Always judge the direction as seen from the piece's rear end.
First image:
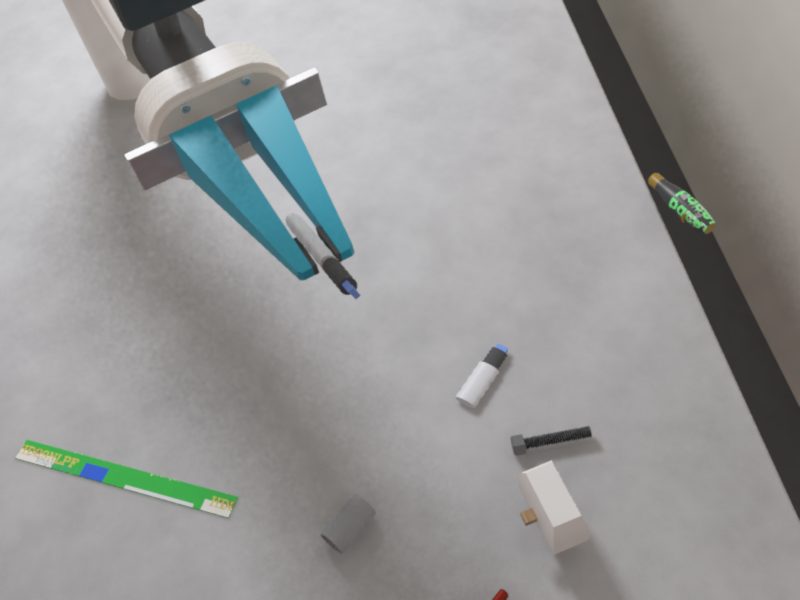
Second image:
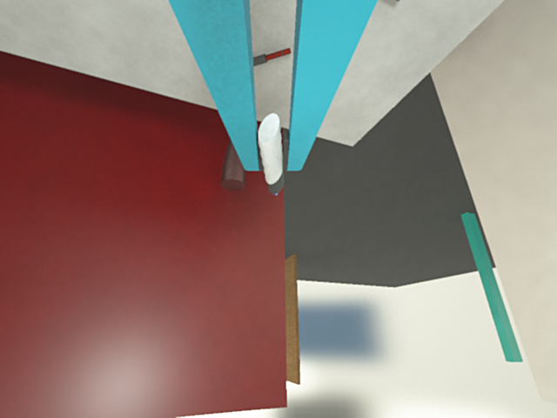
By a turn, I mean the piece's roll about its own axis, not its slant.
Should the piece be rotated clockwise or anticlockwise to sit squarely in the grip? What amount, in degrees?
Anticlockwise, 17 deg
